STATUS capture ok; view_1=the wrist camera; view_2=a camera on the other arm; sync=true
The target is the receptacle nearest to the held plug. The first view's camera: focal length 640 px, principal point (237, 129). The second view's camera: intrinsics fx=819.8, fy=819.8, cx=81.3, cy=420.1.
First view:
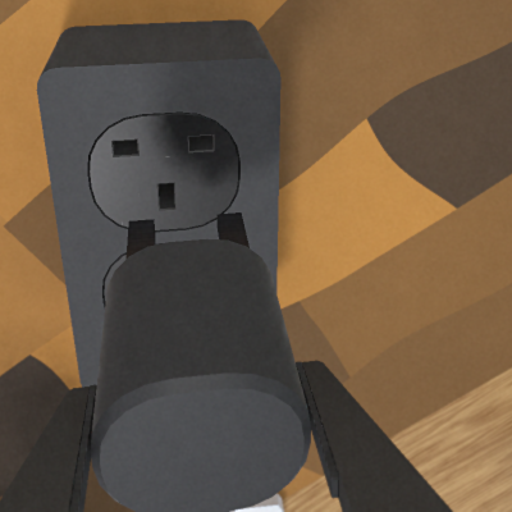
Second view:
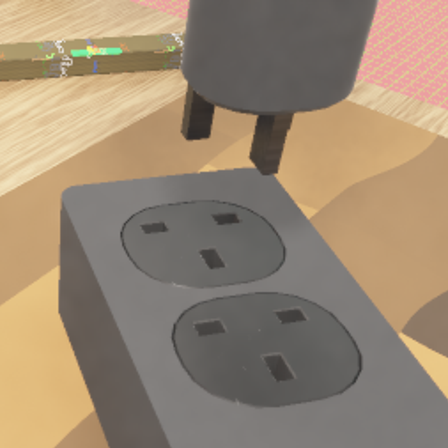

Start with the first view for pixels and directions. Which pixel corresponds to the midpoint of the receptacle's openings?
(165, 174)

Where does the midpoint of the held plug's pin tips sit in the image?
(187, 253)

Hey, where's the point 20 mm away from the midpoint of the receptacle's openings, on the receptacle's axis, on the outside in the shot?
(166, 209)

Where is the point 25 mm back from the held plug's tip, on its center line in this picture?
(192, 318)

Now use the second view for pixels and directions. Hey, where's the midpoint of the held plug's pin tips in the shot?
(250, 151)

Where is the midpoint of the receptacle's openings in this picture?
(202, 241)

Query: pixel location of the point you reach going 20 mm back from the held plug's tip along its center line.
(267, 71)

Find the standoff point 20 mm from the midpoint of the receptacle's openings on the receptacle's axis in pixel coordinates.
(214, 177)

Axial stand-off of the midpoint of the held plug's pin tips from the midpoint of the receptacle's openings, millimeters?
30.7 mm

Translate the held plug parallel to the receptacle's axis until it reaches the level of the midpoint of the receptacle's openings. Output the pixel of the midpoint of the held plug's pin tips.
(228, 254)

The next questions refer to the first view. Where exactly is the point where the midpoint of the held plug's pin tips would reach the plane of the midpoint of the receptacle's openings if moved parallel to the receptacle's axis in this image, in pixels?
(183, 194)

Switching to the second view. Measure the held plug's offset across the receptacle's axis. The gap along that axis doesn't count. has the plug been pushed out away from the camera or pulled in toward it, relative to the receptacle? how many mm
pulled in toward the camera, 4.1 mm

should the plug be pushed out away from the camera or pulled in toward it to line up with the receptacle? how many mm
pushed out away from the camera, 4.1 mm

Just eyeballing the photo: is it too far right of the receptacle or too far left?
It's too far right.

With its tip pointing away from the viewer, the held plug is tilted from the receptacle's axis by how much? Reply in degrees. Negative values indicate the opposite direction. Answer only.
0
